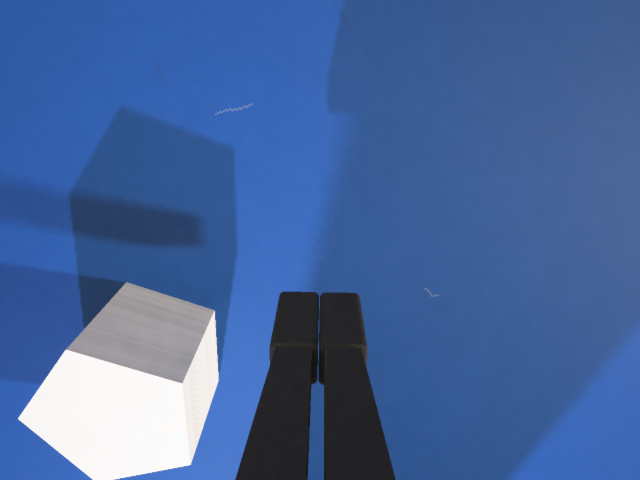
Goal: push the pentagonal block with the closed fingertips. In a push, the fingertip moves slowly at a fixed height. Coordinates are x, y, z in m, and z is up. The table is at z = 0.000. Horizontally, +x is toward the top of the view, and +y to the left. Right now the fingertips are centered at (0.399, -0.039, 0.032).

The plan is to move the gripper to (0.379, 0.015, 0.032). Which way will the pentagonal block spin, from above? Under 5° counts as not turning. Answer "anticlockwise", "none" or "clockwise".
anticlockwise

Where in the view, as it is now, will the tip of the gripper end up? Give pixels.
(125, 368)

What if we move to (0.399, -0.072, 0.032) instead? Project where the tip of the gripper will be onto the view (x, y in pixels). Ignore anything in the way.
(446, 310)

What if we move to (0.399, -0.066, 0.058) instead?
(449, 379)
